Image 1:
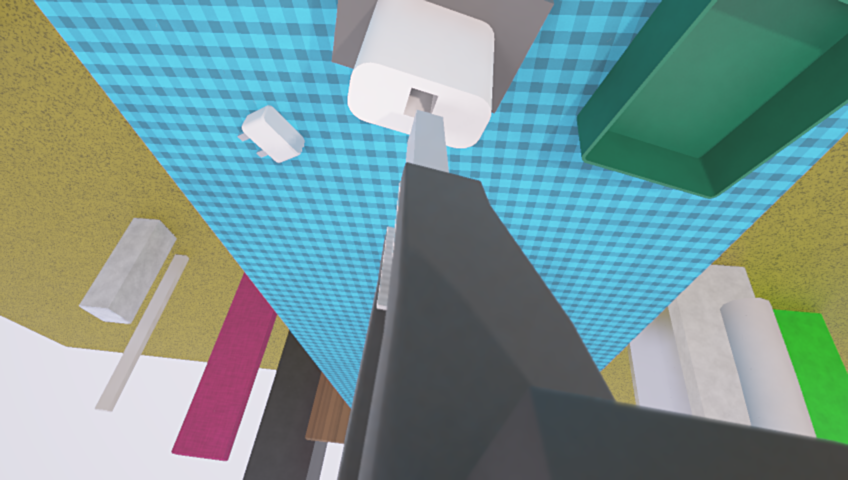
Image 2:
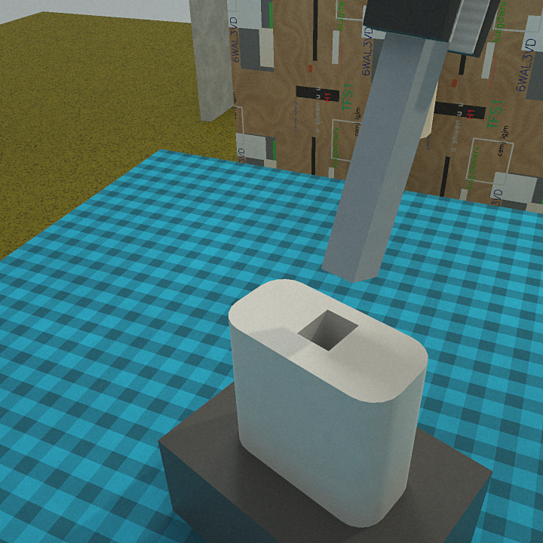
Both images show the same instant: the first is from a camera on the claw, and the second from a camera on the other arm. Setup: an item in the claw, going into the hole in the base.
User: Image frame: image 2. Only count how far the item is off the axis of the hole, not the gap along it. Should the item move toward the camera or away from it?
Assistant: toward
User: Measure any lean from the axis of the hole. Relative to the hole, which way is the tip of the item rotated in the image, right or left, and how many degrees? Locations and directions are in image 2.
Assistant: Left, 12.6 degrees
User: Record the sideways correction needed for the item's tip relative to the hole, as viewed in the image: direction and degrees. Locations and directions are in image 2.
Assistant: Right, 12.6°
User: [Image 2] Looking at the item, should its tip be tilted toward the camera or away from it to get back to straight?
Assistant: away
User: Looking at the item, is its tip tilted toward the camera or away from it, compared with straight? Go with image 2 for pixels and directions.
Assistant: toward
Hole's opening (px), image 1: x=420, y=105
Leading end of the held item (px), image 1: x=425, y=129
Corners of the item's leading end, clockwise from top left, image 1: x=416, y=109, x=443, y=116, x=433, y=148, x=407, y=141
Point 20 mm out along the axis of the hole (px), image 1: x=415, y=133
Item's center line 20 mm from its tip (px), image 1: x=425, y=147
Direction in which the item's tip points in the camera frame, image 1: [0.00, -0.58, 0.82]
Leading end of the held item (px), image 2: x=349, y=273
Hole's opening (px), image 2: x=328, y=329
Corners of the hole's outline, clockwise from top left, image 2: x=296, y=333, x=327, y=309, x=358, y=325, x=328, y=351
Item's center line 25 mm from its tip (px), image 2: x=371, y=197
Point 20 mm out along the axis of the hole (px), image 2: x=329, y=281
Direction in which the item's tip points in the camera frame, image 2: [-0.23, 0.92, 0.32]
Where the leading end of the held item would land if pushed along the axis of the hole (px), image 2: x=346, y=325
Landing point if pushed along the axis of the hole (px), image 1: x=430, y=98
